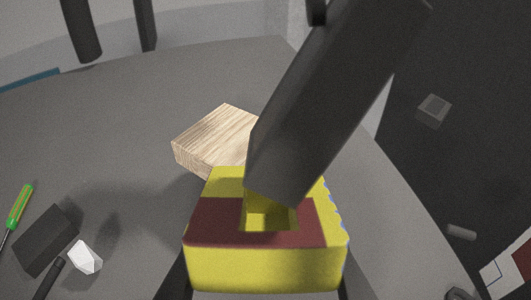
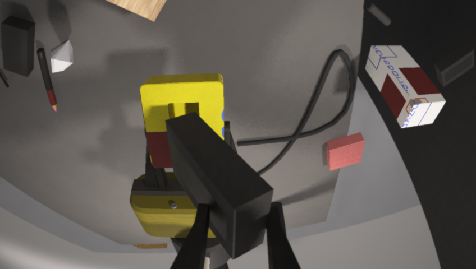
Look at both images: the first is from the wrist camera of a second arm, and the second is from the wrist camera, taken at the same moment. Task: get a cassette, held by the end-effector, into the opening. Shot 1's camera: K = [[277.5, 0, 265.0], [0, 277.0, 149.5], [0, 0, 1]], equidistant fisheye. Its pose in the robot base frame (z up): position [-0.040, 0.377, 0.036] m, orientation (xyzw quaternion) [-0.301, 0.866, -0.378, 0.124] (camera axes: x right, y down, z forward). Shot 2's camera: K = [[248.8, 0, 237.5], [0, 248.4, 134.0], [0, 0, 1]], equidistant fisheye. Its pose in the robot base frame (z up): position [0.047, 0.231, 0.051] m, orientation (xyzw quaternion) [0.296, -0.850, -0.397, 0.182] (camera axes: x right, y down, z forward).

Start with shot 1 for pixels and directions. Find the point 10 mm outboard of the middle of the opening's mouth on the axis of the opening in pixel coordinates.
(268, 172)
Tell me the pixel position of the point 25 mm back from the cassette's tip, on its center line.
(310, 100)
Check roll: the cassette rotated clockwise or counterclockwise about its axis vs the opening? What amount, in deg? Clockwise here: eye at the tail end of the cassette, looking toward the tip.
1° counterclockwise
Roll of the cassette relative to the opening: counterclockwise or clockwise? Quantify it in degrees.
1° counterclockwise
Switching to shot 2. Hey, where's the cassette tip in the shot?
(183, 143)
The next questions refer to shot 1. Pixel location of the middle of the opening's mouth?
(268, 198)
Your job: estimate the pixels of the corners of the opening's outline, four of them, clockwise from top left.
(246, 176), (289, 176), (299, 230), (238, 230)
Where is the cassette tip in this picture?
(268, 166)
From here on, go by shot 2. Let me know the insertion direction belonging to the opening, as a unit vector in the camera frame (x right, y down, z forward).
[-0.07, -0.47, 0.88]
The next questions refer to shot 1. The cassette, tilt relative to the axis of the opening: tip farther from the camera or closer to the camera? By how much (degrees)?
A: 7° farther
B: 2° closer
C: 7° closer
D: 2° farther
A
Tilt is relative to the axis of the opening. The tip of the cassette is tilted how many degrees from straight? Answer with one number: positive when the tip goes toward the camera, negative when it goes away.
-7°
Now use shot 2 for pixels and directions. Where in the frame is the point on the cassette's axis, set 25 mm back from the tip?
(204, 171)
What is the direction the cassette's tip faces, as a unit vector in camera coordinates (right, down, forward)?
[-0.55, -0.49, 0.68]
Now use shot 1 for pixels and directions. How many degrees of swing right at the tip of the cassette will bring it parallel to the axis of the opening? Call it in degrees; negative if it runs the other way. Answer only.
+29
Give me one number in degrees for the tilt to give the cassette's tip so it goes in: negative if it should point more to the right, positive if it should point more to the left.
-29°
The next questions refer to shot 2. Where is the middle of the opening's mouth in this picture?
(185, 132)
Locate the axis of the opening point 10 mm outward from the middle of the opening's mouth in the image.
(183, 141)
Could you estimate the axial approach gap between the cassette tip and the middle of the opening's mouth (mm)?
12.3
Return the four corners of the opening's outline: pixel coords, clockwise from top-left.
(167, 103), (198, 102), (202, 158), (174, 159)
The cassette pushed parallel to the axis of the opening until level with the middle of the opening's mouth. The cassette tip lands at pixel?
(185, 133)
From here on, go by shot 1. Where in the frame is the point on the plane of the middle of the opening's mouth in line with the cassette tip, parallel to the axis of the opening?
(268, 199)
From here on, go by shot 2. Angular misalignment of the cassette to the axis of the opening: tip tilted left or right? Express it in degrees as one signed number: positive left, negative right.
+30
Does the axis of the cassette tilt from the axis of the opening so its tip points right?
no
